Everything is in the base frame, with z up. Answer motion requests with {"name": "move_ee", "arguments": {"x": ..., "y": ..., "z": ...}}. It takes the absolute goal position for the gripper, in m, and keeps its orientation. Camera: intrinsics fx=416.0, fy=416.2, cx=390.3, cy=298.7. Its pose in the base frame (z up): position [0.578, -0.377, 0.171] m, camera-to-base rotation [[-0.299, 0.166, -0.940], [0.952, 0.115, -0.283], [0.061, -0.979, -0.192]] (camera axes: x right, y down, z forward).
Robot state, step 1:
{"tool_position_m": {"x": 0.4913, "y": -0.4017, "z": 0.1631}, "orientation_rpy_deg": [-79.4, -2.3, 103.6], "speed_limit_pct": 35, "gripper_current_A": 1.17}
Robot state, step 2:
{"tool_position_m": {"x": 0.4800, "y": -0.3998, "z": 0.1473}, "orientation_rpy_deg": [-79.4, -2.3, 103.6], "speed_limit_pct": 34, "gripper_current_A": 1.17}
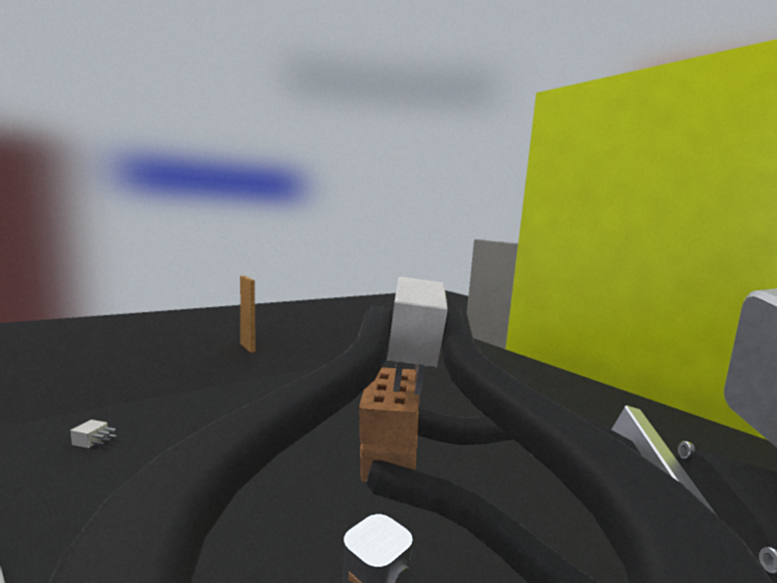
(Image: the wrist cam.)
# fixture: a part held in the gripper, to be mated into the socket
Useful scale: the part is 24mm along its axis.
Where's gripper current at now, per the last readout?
1.17 A

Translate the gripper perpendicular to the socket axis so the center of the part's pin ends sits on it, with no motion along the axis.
{"name": "move_ee", "arguments": {"x": 0.4810, "y": -0.4036, "z": 0.1471}}
